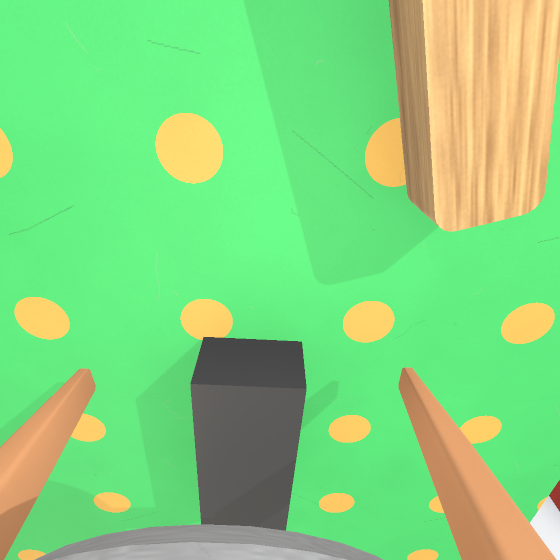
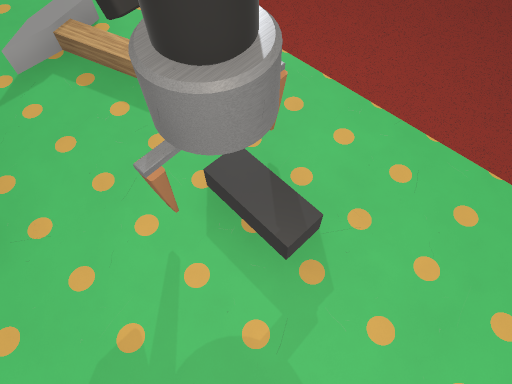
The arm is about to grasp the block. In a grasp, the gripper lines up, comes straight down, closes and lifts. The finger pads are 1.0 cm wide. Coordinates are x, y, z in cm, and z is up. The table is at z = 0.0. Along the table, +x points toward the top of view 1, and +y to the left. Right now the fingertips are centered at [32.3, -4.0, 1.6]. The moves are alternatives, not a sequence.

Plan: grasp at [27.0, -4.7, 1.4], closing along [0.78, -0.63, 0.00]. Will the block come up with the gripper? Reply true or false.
true

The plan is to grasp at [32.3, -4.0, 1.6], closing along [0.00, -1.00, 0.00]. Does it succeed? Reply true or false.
true

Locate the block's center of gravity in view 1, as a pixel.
[248, 445]

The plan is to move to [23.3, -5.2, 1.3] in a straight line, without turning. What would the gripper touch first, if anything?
Nothing

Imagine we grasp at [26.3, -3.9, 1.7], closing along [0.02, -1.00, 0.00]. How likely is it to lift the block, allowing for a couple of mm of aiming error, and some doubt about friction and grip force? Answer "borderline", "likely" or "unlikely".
likely

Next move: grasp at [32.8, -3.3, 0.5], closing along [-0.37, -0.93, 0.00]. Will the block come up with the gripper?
No

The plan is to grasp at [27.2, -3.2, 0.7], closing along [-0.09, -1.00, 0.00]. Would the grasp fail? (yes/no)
no

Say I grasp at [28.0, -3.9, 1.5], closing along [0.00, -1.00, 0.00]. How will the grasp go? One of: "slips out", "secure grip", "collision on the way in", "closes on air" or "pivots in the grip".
secure grip

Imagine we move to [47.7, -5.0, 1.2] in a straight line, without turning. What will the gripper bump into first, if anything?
The hammer

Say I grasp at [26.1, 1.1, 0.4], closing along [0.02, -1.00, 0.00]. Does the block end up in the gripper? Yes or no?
No

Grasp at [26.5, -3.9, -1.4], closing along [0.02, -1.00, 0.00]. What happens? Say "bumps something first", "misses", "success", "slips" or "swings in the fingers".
bumps something first

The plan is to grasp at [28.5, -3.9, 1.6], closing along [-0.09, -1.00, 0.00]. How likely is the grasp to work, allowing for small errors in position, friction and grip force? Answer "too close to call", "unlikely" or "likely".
likely
